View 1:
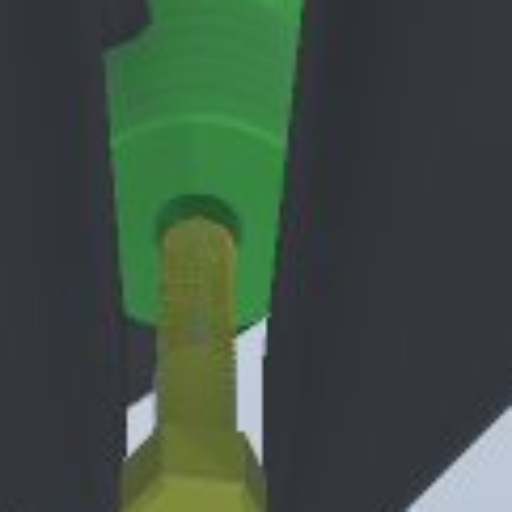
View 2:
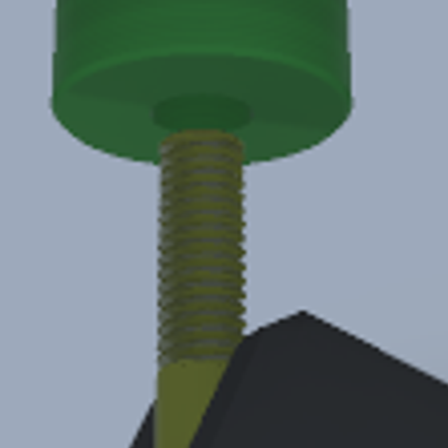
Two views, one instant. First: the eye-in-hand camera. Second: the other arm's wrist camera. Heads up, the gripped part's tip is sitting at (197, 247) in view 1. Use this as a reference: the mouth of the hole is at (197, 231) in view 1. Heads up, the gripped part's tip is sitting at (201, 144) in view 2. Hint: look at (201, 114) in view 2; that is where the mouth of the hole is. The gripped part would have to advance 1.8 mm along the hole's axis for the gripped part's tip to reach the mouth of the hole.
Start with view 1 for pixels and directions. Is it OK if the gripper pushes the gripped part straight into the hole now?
Yes. It's lined up and straight, so guide it straight in.
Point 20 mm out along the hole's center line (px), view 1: (194, 431)
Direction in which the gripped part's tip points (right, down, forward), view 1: [-0.02, -0.68, 0.73]
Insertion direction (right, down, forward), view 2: [0.00, -0.87, 0.50]
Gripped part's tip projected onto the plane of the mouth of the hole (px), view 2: (201, 114)
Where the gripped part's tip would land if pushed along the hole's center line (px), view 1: (197, 231)
